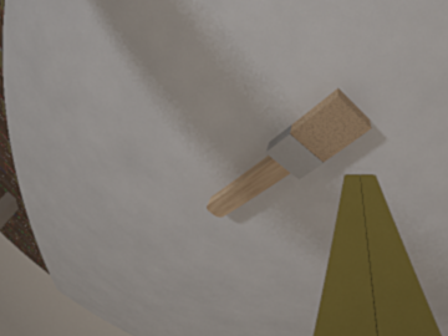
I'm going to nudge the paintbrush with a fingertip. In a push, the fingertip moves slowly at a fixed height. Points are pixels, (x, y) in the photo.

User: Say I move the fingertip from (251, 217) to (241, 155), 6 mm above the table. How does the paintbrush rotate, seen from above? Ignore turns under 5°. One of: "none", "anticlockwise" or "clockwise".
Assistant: clockwise

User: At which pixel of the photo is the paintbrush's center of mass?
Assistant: (282, 162)

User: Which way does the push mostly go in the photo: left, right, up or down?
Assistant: up
